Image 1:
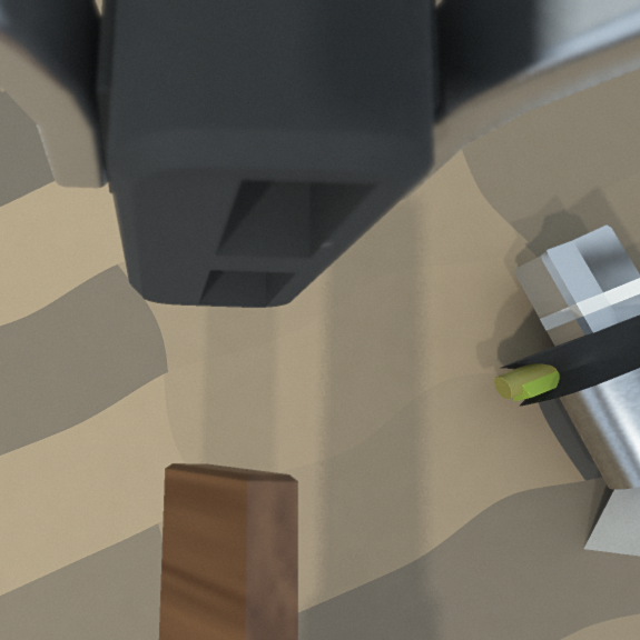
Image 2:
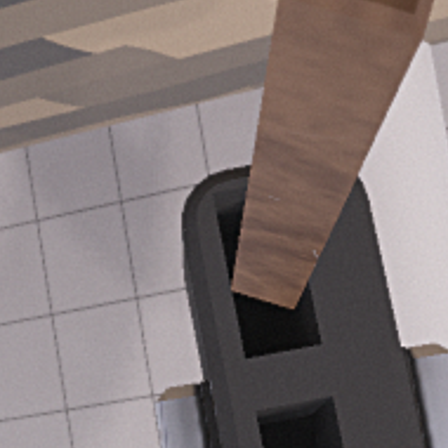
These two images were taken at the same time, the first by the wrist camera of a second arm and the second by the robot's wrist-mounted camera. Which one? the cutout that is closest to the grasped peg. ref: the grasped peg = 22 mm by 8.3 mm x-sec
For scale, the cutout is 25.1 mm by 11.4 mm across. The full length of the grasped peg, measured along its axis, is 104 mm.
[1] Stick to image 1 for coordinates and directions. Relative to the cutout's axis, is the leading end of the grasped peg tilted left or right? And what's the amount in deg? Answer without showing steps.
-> 0°

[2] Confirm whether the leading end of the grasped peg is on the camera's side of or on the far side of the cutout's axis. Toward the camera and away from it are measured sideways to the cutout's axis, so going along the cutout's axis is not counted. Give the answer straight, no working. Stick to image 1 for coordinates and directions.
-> Far side

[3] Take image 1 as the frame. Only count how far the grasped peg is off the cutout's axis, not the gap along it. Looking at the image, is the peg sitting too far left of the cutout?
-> Yes

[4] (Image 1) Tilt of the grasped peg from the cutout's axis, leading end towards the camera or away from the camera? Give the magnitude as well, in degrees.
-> 0°

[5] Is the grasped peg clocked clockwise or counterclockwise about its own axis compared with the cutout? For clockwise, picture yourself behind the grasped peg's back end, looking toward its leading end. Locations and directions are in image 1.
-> Clockwise

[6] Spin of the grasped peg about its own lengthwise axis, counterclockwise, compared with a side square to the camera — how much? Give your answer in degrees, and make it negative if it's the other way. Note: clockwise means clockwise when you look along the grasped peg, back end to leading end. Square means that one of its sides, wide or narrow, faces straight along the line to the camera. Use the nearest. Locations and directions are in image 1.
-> -34
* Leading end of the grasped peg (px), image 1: [226, 468]
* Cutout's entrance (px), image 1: [241, 290]
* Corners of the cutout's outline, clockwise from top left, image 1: [210, 269], [296, 272], [265, 306], [198, 304]
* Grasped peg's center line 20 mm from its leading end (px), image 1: [223, 613]
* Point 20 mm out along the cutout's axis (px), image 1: [239, 424]
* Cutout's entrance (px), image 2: [266, 267]
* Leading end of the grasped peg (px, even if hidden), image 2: [287, 219]
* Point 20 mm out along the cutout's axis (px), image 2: [274, 241]
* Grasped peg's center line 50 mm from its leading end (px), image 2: [321, 108]
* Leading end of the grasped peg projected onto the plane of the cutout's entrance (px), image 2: [275, 257]
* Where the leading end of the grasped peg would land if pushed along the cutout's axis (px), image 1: [229, 291]
